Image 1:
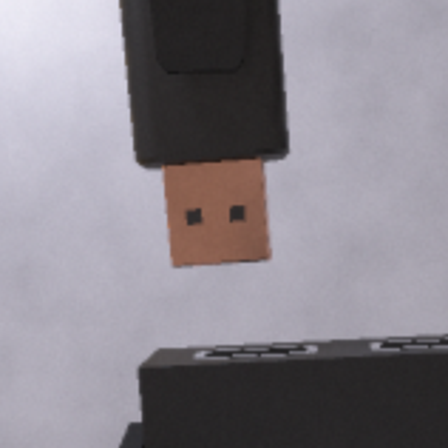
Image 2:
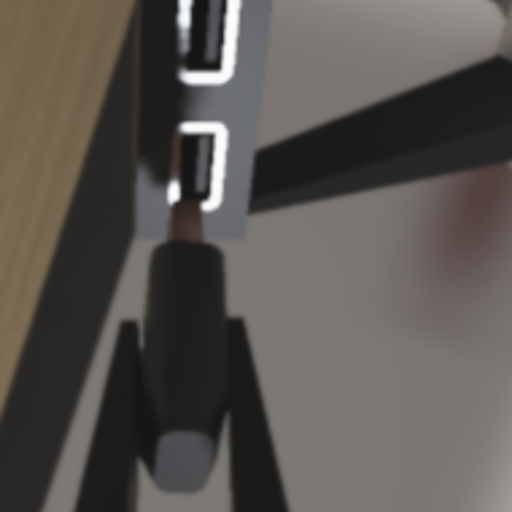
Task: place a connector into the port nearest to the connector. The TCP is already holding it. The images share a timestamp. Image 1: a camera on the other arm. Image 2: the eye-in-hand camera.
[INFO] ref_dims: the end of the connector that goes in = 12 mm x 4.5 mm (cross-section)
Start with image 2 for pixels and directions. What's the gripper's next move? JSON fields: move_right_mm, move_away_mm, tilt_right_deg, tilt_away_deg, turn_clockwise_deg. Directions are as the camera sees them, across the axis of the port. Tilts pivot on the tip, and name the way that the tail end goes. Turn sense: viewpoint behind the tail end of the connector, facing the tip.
{"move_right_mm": 3.1, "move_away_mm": -3.2, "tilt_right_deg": 4, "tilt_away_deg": -1, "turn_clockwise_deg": -3}
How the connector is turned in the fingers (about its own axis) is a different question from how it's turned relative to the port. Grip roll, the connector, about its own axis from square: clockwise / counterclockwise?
Clockwise
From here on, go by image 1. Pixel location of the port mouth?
(256, 352)
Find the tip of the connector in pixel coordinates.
(222, 264)
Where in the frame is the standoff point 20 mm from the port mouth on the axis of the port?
(245, 182)
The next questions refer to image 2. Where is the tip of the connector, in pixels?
(183, 232)
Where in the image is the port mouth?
(197, 167)
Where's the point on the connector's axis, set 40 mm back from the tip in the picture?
(182, 449)
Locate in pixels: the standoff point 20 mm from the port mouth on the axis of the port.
(208, 255)
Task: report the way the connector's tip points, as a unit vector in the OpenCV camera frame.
[0.02, -0.76, 0.65]
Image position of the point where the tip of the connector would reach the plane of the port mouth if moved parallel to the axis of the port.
(178, 187)
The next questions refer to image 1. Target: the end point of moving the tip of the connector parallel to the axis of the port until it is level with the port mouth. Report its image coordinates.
(228, 351)
